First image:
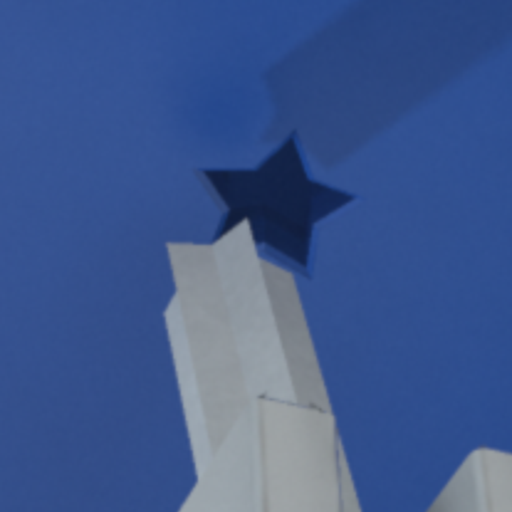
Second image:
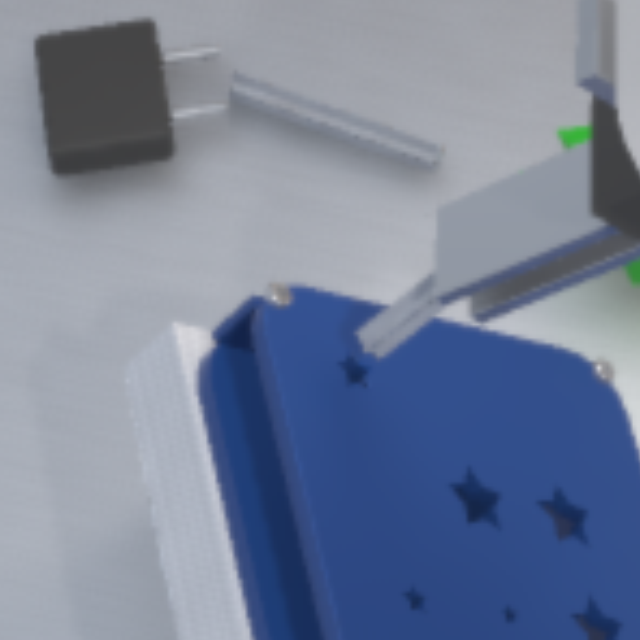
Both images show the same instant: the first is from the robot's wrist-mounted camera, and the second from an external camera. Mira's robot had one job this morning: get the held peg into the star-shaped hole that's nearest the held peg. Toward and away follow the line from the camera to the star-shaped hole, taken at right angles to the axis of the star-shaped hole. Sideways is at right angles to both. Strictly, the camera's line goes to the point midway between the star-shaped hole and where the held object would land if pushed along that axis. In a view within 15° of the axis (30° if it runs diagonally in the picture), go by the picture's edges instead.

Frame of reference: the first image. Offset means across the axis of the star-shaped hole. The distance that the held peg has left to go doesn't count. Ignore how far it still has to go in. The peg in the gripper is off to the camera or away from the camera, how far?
To the camera, 1.4 mm.
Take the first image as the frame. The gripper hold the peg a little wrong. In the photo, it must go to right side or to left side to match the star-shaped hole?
Right side
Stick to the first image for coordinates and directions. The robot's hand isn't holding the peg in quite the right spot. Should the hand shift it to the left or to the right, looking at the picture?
It should shift it to the right.
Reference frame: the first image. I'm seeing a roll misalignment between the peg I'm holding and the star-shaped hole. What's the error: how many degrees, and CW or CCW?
9° CW
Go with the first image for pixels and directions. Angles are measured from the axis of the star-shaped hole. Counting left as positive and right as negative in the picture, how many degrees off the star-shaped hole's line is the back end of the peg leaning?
-7°
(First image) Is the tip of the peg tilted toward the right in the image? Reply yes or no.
no
